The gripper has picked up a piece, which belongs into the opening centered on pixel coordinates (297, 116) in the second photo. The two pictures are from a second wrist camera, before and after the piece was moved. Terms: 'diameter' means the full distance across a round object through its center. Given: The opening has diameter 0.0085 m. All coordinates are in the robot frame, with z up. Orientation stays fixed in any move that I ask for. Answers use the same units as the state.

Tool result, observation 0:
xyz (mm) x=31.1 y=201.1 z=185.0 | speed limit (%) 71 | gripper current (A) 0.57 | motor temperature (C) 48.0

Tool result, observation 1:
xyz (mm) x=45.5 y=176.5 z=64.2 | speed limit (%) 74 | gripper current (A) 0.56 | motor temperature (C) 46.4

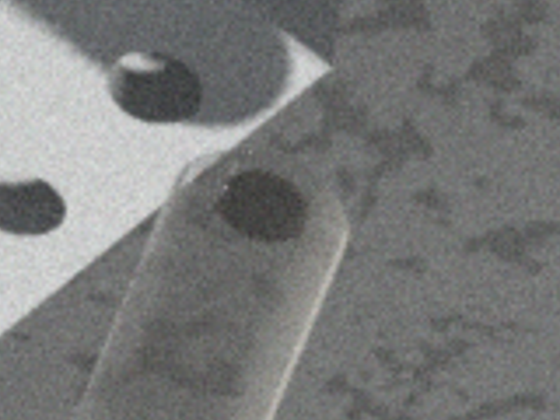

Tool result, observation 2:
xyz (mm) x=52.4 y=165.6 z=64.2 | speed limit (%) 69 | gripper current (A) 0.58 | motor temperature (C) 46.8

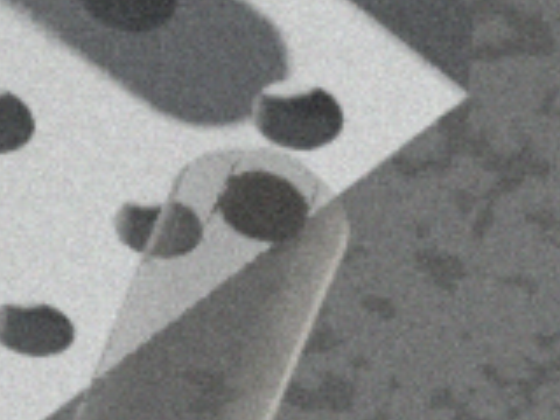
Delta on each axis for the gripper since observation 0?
x=21.3 y=-35.5 z=-120.8

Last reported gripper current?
0.58 A
